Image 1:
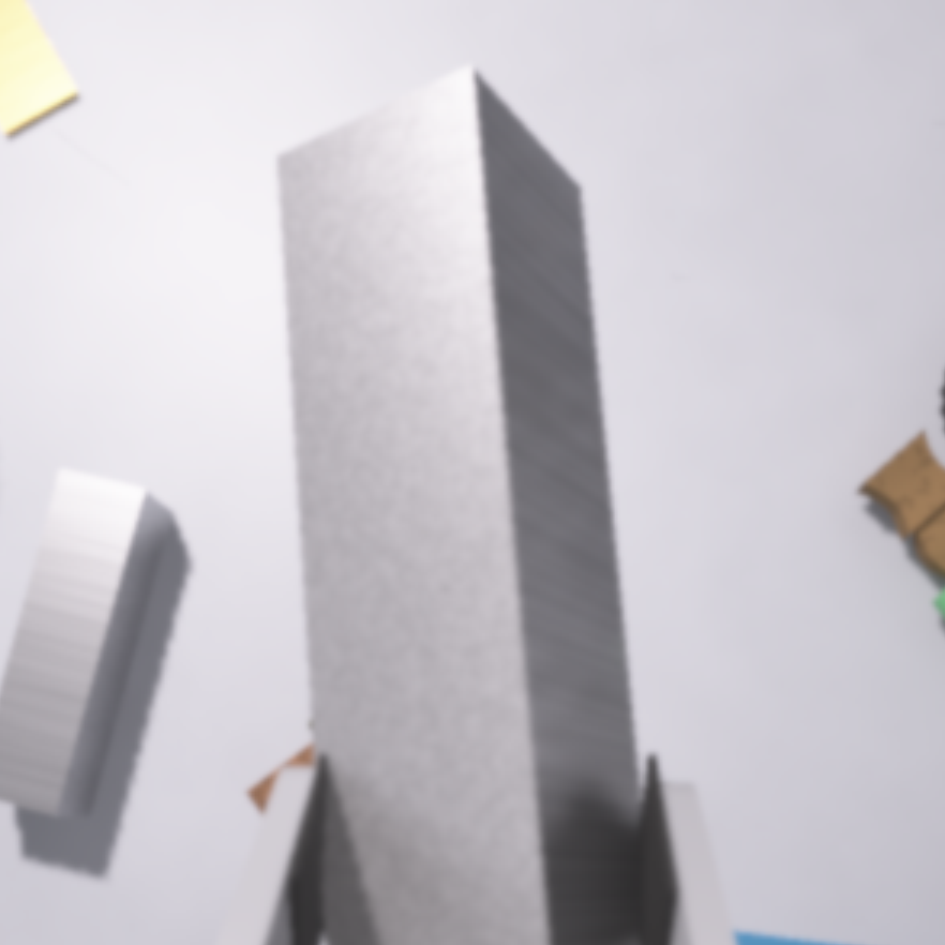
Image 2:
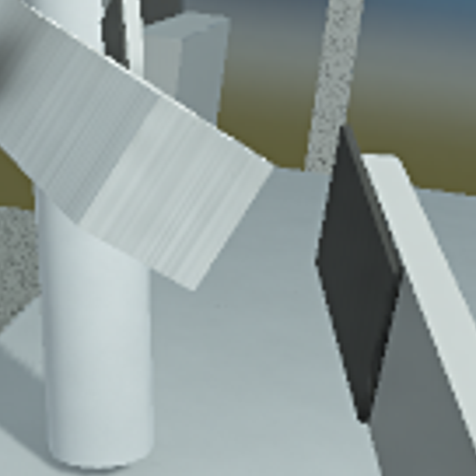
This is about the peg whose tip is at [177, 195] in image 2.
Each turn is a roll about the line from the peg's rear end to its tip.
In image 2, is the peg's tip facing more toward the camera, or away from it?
Toward
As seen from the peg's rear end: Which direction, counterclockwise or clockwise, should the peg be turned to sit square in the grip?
Clockwise
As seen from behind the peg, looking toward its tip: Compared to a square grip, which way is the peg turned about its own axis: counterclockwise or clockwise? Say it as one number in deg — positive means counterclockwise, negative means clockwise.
30.3
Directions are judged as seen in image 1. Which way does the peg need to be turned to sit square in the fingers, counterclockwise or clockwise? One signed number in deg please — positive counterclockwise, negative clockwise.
-30.3
